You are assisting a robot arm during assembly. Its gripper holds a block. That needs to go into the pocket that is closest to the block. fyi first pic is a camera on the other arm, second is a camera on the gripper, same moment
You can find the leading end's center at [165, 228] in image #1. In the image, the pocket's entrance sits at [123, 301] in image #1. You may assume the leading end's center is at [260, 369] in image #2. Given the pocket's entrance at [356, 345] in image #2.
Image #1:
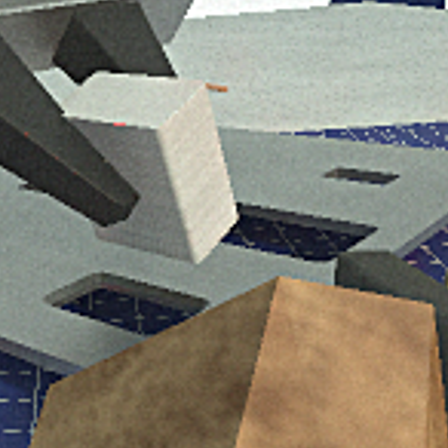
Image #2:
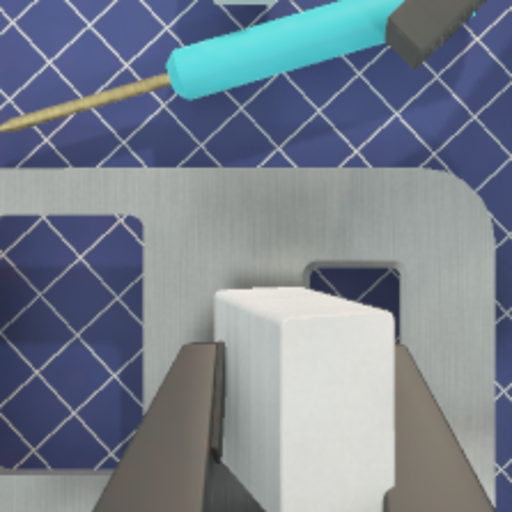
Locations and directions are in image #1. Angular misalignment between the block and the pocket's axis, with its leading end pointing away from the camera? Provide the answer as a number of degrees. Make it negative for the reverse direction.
17
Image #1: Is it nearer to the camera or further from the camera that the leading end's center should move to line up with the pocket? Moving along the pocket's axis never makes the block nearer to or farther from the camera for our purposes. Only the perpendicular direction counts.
Nearer
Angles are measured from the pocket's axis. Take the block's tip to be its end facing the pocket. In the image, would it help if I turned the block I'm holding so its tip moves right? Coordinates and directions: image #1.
No
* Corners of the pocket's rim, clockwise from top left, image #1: [45, 299], [99, 273], [205, 302], [153, 334]
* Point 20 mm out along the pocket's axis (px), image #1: [118, 203]
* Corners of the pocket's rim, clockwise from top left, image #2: [310, 268], [401, 268], [402, 422], [310, 422]
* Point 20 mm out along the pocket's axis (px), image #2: [366, 372]
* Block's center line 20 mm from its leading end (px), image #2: [306, 398]
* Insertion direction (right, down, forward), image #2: [0.01, 0.01, 1.00]
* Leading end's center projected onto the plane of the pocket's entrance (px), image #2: [262, 356]
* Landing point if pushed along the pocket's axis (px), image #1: [167, 272]
